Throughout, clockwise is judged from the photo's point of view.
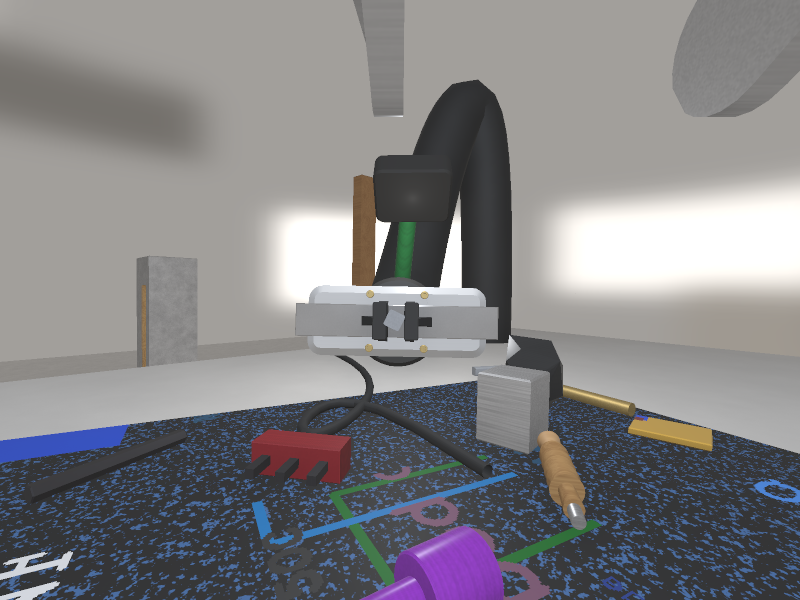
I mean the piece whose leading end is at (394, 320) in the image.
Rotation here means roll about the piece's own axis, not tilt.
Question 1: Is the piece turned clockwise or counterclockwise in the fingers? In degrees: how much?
Clockwise, 24.4 deg
